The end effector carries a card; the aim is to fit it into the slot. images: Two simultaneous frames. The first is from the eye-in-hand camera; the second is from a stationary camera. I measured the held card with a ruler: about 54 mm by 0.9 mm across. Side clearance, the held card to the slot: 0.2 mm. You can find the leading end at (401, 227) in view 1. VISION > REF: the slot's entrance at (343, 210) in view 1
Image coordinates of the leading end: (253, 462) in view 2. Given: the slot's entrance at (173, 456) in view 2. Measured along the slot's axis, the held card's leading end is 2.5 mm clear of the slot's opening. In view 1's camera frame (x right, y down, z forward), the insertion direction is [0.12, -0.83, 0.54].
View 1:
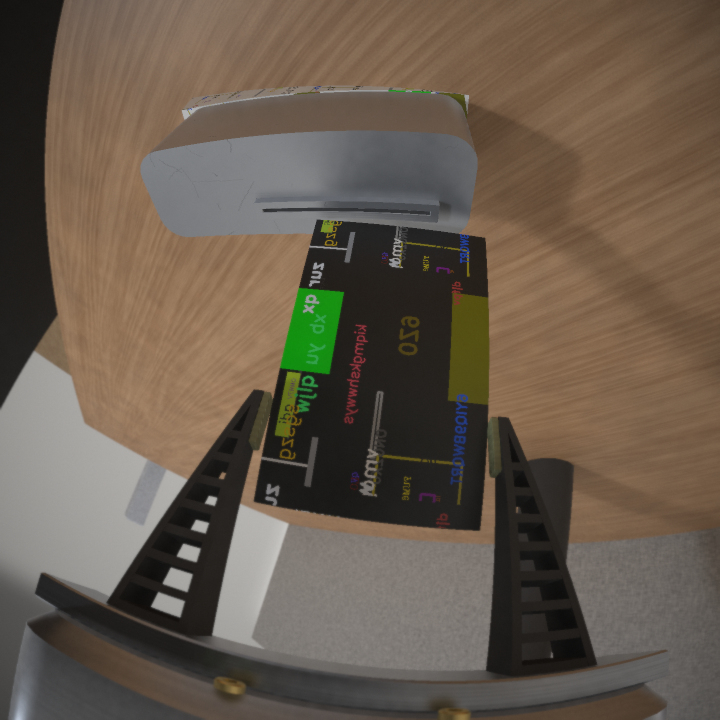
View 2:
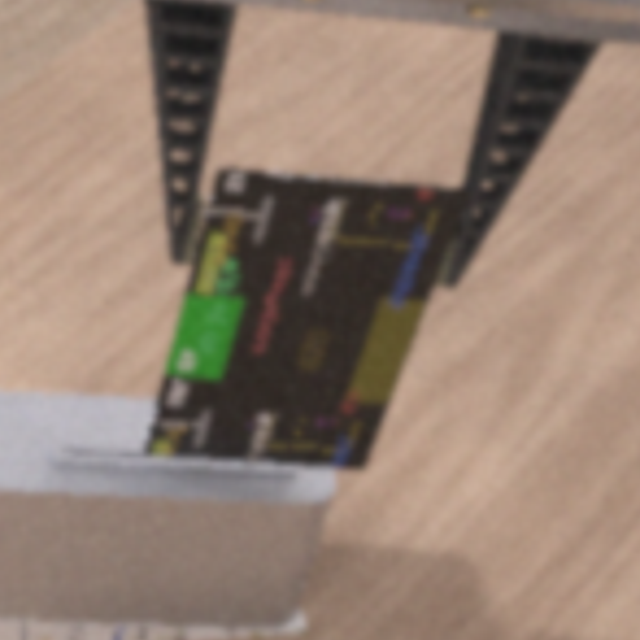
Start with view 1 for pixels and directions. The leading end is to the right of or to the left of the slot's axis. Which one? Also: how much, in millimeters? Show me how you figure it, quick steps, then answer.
Leading end at (401, 227), slot at (343, 210)
Gap along the axis ≈ 2.5 mm
Pushed straight in, it lands at (401, 222)
Its miss has a component of 59.5 px to the right
Scale that way ≈ 3.15 px/mm
Offset = 59.5 / 3.15 = 18.9 mm
Answer: 18.9 mm right
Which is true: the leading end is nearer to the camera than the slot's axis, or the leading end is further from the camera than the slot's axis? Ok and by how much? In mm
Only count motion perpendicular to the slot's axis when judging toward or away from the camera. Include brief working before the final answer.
View 1: leading end at (401, 227), slot at (343, 210)
View 2: leading end at (253, 462), slot at (173, 456)
Let g be the gap along the axis, d the offset away from view 1's camera, and s the offset to the right in view 1
s ≈ 18.9 mm
In view 1 it looks 0.4 mm out along the axis: 0.59 g + 0.8 d - 0.1 s = 0.4
In view 2 it looks 2.9 mm out along the axis: 0.82 g - 0.57 d + 0.08 s = 2.9
Solving: g = 2.4 mm, d = 1.1 mm
Answer: 1.1 mm further
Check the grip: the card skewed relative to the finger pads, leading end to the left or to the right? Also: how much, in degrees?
1° right
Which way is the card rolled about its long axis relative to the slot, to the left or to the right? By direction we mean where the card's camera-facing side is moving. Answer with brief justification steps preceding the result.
Across its leading end, its midline runs from (321, 220) to (480, 237)
Matched to the slot, that would run from (321, 223) to (481, 234)
So it's rolled about 3° to the right
Answer: Right
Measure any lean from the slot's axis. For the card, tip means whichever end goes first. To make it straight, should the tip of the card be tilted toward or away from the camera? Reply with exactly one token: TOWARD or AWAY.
AWAY
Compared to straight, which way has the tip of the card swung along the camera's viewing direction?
Toward the camera
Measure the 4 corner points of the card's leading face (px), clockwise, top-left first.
(321, 219), (481, 236), (480, 238), (321, 221)
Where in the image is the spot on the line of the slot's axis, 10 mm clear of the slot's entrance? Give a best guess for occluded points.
(338, 228)
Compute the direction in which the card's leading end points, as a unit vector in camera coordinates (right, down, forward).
[0.13, -0.92, 0.38]
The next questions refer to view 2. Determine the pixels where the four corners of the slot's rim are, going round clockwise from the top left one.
(65, 449), (279, 459), (280, 463), (65, 452)
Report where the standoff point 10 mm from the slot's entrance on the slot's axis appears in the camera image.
(181, 421)
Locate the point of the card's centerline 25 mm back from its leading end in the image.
(278, 387)
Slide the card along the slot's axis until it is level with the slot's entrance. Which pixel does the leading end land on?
(251, 470)
